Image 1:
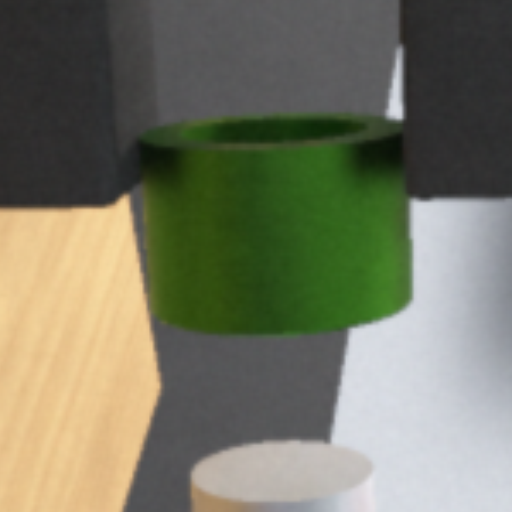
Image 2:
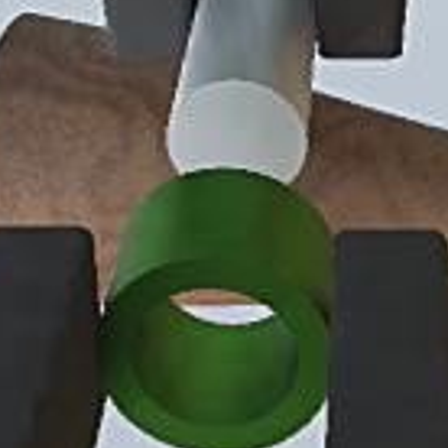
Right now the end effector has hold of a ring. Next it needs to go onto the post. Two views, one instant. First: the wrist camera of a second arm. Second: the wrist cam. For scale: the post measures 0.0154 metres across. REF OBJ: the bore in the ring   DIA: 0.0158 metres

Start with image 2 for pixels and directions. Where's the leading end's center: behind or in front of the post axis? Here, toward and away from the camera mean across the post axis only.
behind

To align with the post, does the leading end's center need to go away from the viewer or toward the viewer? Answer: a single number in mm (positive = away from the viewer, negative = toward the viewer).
-5.7

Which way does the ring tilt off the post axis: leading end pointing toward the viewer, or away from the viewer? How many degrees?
0°

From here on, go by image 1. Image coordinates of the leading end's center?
x=282, y=303

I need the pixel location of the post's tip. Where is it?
x=282, y=470

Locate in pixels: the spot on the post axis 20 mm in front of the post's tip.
x=273, y=236

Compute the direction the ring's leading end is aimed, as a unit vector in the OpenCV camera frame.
[0.03, 0.97, 0.22]

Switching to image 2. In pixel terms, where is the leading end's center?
x=228, y=260

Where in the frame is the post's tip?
x=236, y=141

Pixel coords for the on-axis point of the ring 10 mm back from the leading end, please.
x=219, y=324

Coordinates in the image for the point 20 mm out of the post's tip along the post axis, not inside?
x=217, y=254

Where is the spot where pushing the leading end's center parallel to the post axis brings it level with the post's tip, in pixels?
x=240, y=187

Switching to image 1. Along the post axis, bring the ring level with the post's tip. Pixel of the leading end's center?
x=288, y=447

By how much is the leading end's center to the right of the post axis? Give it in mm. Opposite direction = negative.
0.6
